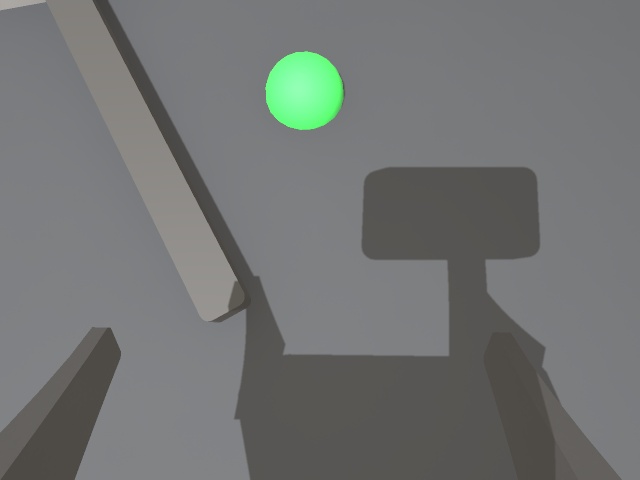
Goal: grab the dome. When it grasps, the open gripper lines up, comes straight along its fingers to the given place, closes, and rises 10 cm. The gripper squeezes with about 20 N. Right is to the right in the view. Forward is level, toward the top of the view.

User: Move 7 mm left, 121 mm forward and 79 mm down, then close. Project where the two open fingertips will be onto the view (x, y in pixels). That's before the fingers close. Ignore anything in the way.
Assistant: (205, 85) and (387, 88)

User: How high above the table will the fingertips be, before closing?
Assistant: 8 mm

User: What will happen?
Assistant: It's held firmly, and lifts cleanly.

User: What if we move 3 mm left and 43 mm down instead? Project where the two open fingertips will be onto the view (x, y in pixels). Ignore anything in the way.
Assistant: (167, 339) and (430, 343)
